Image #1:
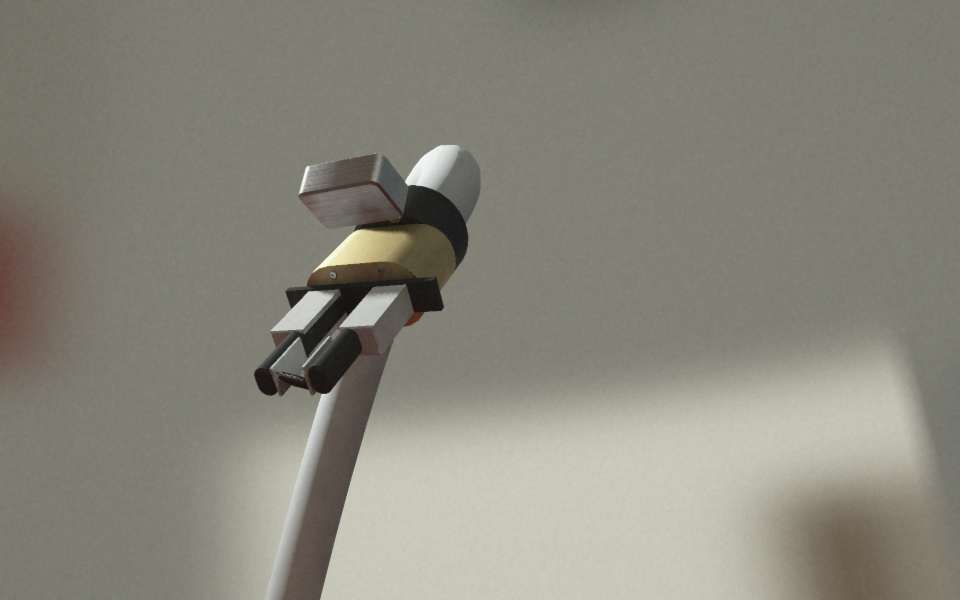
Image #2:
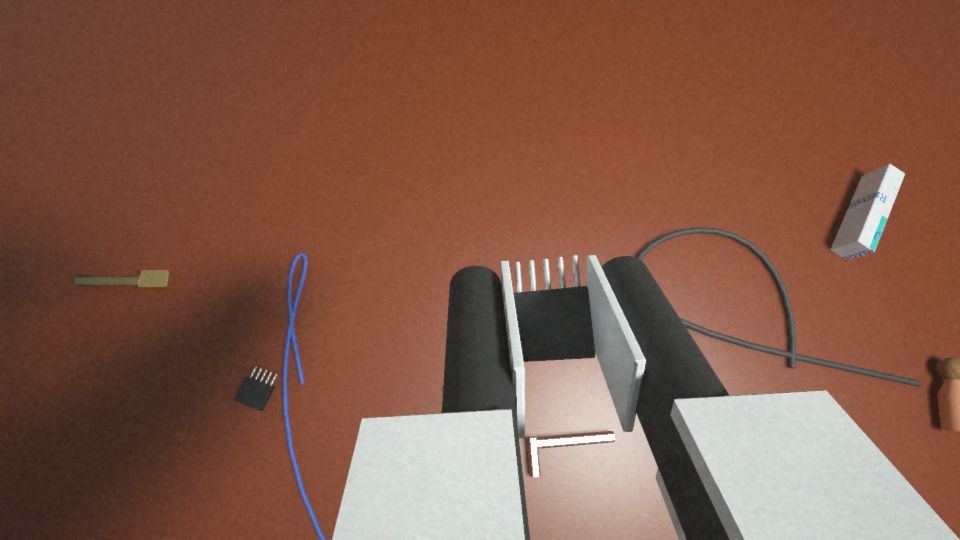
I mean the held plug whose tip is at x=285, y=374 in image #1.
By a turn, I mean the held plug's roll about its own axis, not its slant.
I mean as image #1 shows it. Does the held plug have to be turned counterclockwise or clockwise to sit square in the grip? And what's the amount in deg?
Counterclockwise, 14°

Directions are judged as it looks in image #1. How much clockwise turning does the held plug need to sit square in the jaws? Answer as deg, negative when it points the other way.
-14

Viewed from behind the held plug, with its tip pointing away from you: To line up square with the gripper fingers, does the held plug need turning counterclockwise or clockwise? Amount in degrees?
Clockwise, 14°
